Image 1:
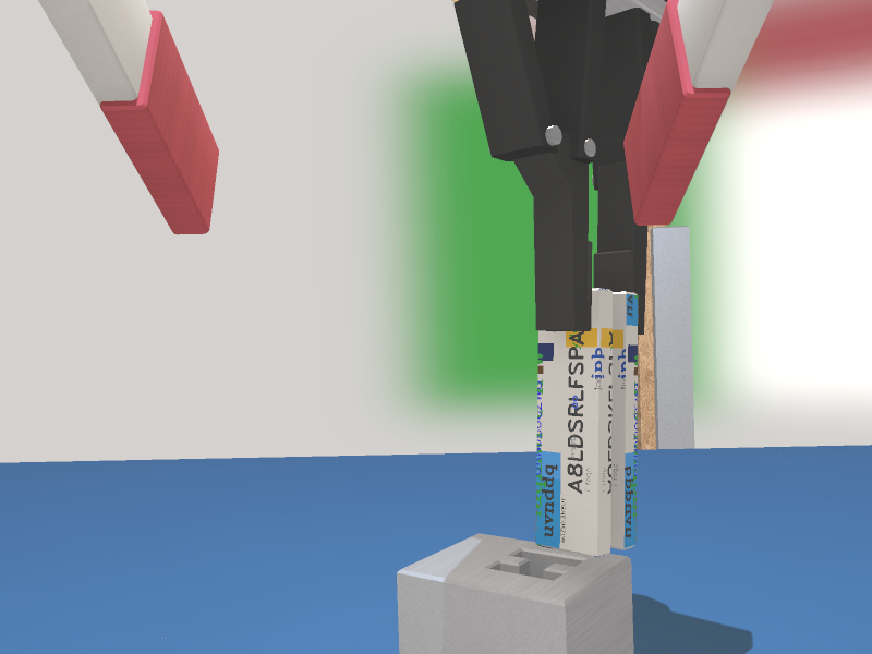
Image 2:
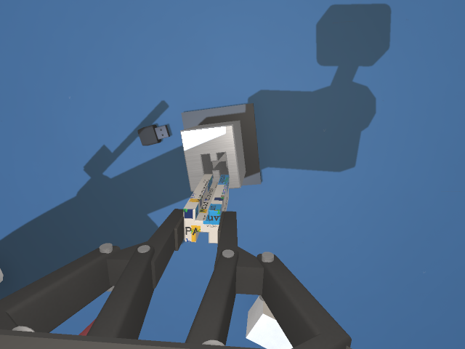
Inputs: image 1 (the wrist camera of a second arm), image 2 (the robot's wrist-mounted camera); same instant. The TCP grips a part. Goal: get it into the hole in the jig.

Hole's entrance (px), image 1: (536, 562)
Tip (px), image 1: (586, 546)
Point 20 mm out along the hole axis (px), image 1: (534, 492)
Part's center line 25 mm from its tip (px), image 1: (586, 453)
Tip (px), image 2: (216, 185)
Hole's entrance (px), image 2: (214, 166)
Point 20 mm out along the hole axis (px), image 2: (209, 172)
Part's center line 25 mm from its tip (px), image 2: (212, 197)
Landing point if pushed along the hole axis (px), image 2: (218, 183)
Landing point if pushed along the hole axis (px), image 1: (586, 570)
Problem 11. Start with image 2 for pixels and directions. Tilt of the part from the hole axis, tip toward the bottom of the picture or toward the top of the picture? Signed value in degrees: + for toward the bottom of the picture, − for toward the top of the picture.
0
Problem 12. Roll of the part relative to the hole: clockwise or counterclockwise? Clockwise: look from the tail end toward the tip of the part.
Clockwise
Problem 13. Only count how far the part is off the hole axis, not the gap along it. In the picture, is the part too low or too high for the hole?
It's too low in the picture.
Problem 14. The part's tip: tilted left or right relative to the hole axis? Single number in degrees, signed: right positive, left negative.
-5
